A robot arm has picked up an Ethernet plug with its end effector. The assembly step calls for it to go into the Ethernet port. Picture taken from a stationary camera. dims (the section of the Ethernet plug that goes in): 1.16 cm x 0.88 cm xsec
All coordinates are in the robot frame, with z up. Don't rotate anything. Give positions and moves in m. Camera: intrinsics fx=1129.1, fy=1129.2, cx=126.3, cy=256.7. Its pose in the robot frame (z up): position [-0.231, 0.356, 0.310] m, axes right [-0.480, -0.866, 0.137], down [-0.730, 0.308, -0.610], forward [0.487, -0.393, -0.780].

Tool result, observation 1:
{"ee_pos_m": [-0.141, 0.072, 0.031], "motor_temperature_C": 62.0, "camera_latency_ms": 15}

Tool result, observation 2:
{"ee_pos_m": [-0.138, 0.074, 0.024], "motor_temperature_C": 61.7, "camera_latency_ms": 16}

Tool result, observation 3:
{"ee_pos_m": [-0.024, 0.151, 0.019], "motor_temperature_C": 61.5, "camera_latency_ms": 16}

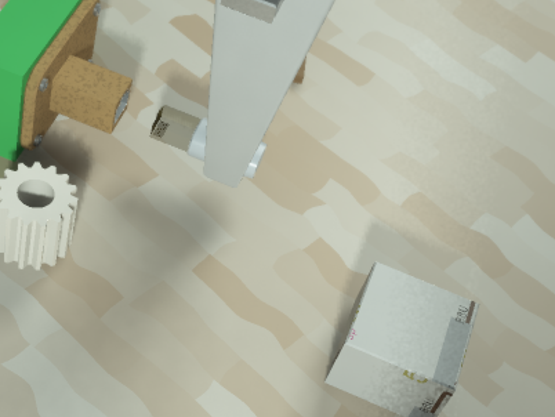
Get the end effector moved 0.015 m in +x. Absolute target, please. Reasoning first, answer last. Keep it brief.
Now at [-0.024, 0.151, 0.019]
Move by [0.015, 0.000, 0.000]
x: -0.024 + 0.015 = -0.009
y: 0.151 + 0.000 = 0.151
z: 0.019 + 0.000 = 0.019
So: [-0.009, 0.151, 0.019]
